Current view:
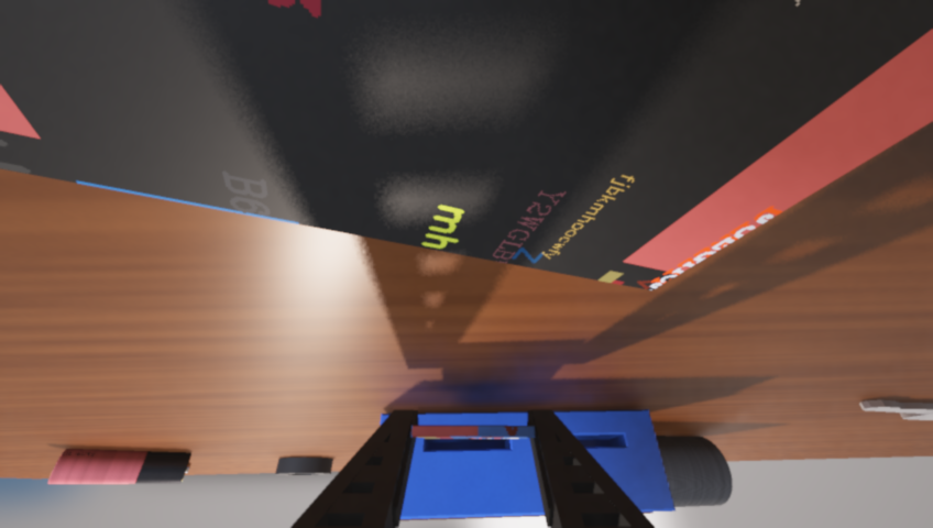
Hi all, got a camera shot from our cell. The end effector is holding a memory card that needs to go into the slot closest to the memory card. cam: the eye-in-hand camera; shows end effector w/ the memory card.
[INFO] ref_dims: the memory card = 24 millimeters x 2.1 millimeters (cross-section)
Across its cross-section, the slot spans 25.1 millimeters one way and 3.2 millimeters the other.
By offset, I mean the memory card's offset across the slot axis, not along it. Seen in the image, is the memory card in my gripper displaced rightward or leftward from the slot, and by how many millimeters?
Rightward, 1 mm

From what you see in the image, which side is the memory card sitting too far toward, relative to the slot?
The right

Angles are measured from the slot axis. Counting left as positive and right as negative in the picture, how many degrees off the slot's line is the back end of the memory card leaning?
2°

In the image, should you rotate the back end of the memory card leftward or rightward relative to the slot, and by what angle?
Rightward, 2°

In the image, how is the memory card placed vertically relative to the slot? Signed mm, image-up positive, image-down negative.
+1 mm

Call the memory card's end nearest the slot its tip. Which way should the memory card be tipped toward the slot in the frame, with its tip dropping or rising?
dropping
